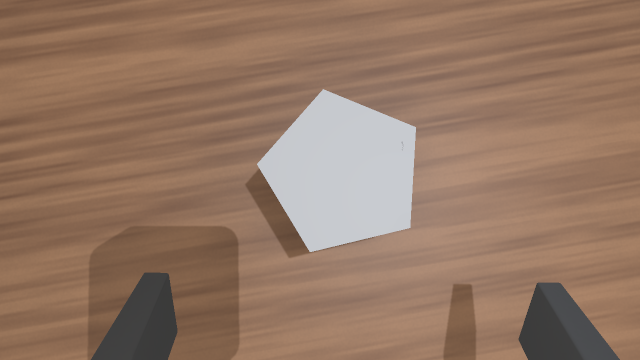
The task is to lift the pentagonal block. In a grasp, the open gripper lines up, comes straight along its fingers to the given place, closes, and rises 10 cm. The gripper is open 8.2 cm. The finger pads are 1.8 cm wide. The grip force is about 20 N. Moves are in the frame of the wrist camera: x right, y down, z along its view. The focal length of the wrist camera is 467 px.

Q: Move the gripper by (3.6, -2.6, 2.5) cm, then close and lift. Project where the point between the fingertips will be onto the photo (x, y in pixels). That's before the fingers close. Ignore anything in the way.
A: (473, 192)

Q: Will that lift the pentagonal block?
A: No.
